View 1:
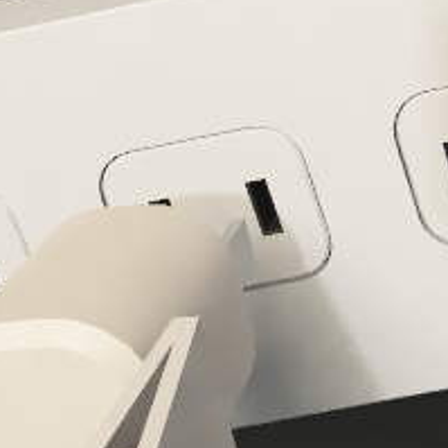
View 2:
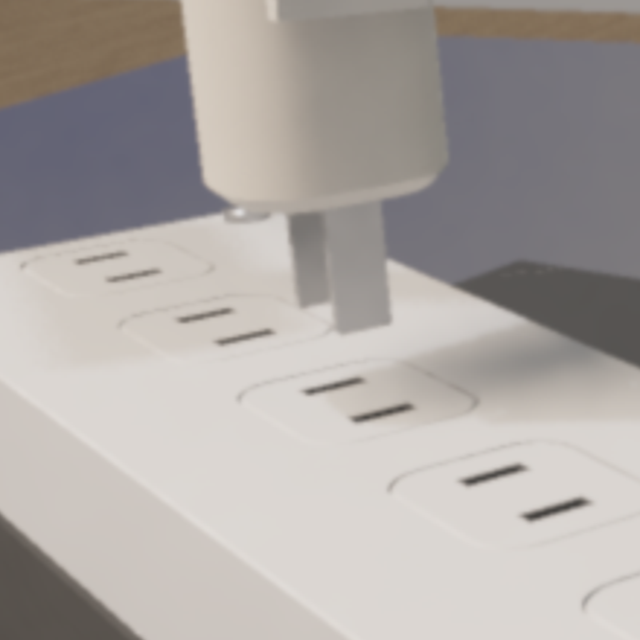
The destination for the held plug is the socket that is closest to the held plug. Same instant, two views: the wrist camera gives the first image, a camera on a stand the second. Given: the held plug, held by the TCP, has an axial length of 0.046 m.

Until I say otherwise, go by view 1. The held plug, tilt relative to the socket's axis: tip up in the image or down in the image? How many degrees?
1° down
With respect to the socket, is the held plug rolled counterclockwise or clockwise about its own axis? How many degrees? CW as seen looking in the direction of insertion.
5° clockwise
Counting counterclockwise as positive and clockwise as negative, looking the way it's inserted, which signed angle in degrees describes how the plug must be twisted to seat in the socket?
5°
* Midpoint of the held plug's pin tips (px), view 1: (193, 247)
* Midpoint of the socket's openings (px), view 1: (216, 217)
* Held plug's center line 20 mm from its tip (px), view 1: (138, 324)
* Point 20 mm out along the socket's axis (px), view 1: (168, 290)
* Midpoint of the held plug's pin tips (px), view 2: (343, 316)
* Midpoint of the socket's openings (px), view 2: (357, 399)
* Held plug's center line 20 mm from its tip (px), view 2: (324, 145)
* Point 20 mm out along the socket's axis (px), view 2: (343, 231)
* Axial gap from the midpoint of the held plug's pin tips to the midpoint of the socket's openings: 10.1 mm
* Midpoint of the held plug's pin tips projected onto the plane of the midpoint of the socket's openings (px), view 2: (351, 400)
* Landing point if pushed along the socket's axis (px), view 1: (216, 212)
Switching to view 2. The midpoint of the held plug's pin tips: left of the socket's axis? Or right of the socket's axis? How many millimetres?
0.7 mm left
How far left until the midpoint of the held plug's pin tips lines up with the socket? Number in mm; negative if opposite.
-0.7
